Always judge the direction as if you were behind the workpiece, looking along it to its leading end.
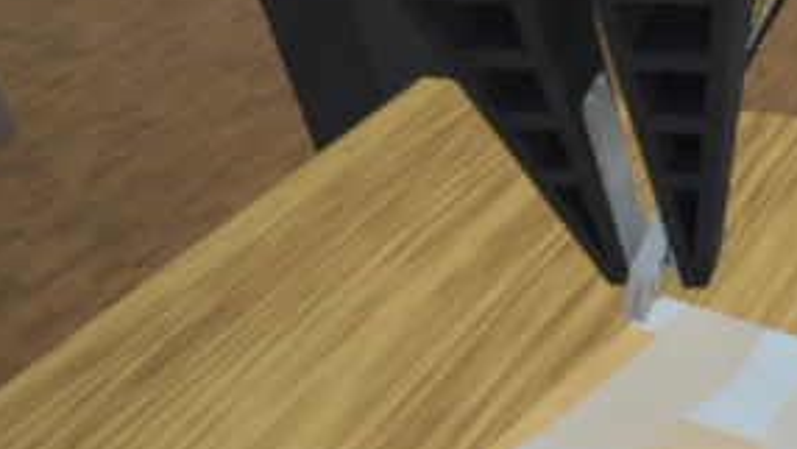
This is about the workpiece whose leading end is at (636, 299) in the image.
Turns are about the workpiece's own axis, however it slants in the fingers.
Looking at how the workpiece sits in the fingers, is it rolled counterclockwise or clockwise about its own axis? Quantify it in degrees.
20° counterclockwise
